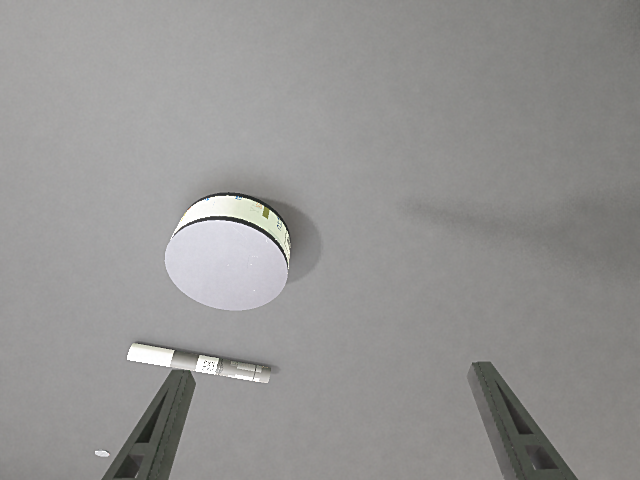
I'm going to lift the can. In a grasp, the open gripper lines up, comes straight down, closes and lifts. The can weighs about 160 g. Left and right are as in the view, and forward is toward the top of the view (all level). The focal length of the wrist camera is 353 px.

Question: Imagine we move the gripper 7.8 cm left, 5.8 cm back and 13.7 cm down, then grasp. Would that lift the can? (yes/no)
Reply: no
